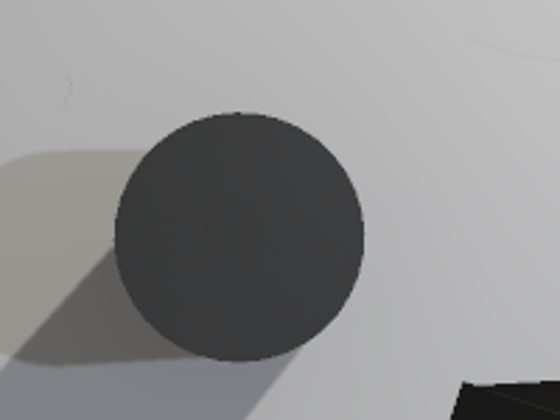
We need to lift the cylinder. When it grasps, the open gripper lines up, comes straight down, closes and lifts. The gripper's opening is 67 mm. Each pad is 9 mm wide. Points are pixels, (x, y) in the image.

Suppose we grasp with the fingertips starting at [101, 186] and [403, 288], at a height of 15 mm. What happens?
It's held firmly, and lifts cleanly.
